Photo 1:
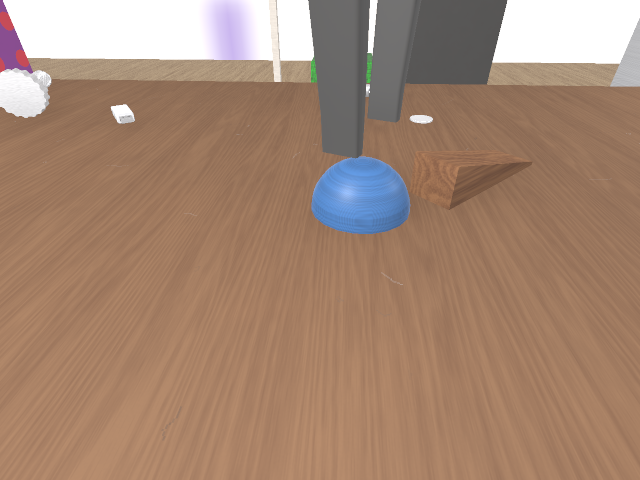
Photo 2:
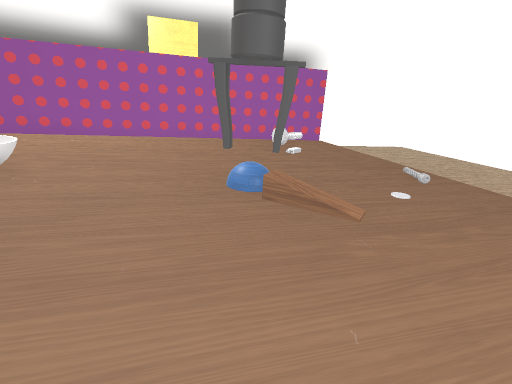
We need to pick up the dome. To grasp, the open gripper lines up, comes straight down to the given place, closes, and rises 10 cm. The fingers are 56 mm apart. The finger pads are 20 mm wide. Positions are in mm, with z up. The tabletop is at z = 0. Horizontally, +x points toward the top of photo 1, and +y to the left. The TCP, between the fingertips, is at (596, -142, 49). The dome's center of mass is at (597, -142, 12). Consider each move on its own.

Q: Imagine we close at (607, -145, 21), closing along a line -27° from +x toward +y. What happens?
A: A finger hits the dome on the way in.

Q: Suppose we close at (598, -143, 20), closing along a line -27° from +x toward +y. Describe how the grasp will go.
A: It slips out of the fingers as they lift.

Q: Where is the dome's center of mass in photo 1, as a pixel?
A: (361, 190)

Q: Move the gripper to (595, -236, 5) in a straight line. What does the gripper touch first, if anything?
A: The wedge

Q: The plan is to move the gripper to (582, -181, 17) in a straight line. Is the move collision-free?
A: No.
